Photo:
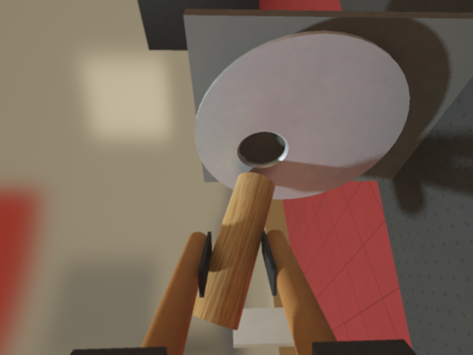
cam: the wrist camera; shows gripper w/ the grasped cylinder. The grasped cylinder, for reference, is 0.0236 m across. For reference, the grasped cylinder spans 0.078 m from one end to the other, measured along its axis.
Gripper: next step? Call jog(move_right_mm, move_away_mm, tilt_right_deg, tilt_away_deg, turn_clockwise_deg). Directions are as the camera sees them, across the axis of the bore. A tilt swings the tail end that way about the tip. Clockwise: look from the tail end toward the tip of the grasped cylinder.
jog(5.7, -18.6, 20, -9, 0)

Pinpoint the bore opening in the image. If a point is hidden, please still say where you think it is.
(262, 151)

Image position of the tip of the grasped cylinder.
(256, 182)

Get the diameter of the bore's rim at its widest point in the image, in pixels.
47 px

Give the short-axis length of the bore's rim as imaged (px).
33 px

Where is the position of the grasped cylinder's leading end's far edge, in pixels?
(258, 191)

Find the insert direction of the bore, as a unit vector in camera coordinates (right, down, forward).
[-0.02, -0.77, 0.63]

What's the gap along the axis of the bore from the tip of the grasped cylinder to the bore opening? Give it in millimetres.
8 mm

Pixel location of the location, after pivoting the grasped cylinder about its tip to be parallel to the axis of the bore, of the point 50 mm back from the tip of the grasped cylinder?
(264, 263)

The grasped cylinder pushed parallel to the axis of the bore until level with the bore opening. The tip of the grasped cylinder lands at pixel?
(255, 173)
